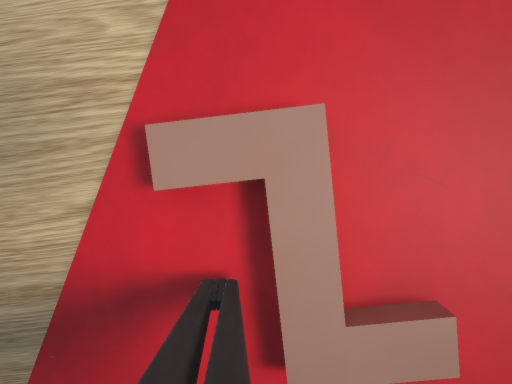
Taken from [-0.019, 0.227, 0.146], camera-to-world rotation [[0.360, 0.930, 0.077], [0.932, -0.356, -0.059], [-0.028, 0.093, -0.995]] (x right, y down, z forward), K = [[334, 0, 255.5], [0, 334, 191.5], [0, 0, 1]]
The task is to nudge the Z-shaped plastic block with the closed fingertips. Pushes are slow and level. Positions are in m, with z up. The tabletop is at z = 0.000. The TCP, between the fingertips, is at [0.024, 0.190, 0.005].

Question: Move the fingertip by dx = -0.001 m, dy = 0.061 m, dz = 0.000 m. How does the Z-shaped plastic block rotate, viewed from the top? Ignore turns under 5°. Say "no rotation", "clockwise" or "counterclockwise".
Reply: counterclockwise

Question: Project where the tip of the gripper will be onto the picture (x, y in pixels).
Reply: [352, 233]
